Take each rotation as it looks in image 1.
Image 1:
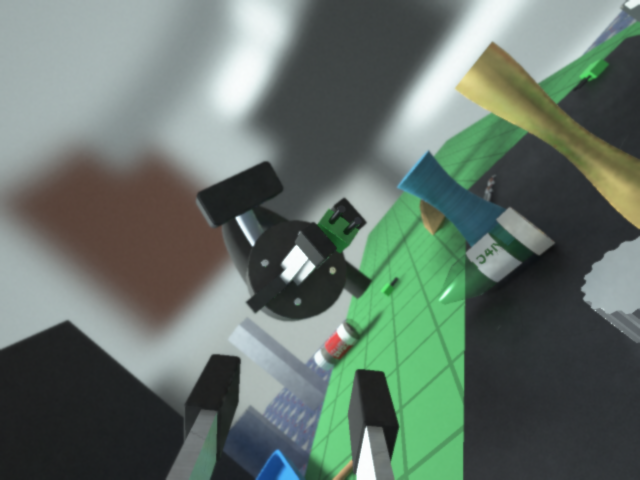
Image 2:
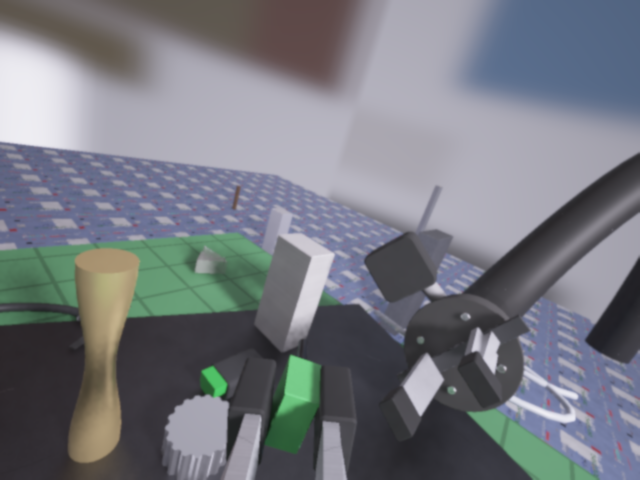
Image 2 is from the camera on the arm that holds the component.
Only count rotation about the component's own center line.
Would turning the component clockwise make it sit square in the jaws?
Yes
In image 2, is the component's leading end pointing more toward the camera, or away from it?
Away
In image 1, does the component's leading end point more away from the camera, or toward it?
Toward
